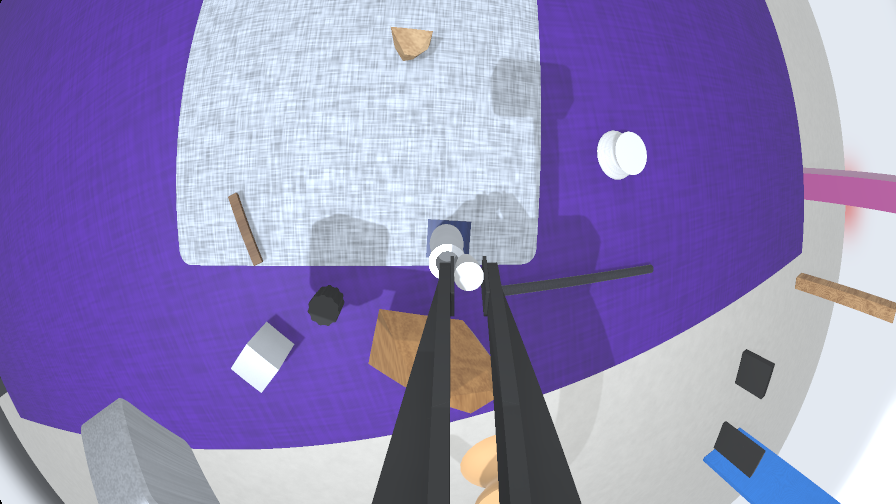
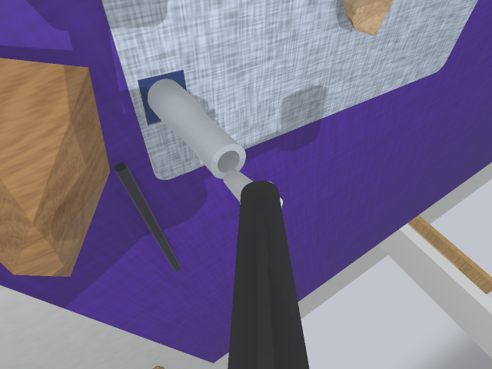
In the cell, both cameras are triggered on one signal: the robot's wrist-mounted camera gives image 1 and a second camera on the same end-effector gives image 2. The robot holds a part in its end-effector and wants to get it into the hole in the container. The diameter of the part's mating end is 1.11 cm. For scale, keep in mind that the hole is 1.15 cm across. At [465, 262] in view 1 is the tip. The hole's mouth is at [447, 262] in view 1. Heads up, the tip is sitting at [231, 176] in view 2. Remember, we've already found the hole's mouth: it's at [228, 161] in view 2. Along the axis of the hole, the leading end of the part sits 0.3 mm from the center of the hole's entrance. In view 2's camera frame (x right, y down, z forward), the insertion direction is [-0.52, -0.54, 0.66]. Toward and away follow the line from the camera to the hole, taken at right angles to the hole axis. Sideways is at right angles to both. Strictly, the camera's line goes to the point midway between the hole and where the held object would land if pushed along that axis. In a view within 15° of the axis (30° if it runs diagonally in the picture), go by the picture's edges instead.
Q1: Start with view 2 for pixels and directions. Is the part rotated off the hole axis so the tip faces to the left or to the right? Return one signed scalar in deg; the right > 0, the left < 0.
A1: -2

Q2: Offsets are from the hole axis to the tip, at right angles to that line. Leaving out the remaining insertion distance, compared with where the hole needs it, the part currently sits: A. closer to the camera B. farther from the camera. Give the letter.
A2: B
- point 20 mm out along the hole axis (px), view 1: [447, 272]
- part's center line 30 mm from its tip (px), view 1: [468, 276]
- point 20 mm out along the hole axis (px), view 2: [252, 186]
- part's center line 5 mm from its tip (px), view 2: [236, 182]
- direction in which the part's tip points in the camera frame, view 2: [-0.55, -0.51, 0.66]
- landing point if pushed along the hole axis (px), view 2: [231, 176]
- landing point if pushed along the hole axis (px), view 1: [465, 262]
